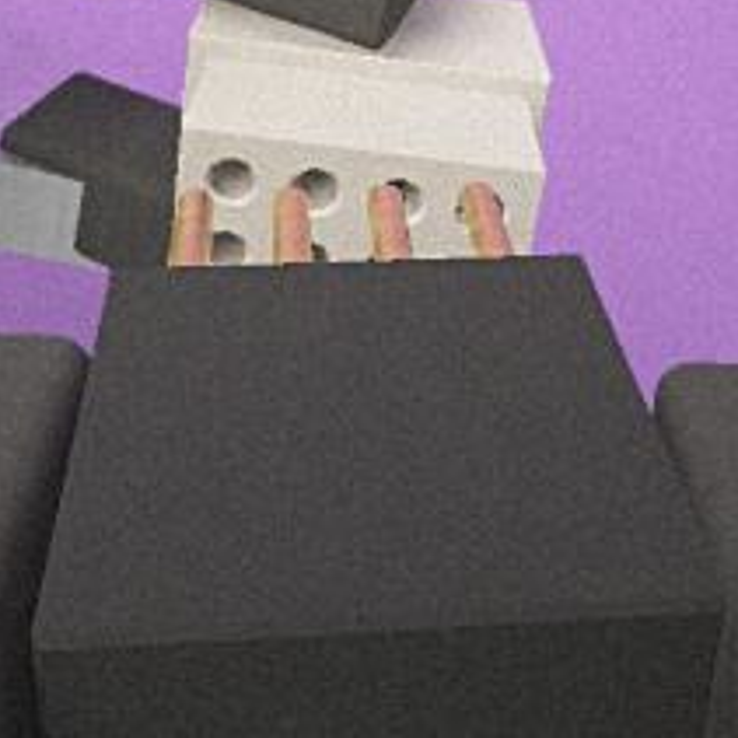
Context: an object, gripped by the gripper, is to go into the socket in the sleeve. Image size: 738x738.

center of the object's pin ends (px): (336, 240)
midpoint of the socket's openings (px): (351, 234)
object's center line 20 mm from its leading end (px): (368, 580)
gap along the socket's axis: 6 mm
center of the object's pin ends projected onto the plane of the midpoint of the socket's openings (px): (341, 184)
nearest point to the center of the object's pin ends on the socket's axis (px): (347, 294)
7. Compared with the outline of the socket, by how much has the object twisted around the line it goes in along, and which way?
Anticlockwise, 6°.
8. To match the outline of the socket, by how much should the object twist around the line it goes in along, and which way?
Clockwise, 6°.
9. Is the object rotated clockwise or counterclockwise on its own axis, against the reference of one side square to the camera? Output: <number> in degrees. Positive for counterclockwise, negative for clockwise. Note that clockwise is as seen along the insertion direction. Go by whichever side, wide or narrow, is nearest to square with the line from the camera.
-5
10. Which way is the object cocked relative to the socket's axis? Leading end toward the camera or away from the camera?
toward
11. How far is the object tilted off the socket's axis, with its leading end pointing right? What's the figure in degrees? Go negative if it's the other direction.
-6
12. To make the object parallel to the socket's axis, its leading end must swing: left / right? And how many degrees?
right, 6°
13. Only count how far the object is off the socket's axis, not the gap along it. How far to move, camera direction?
3 mm away from the camera.
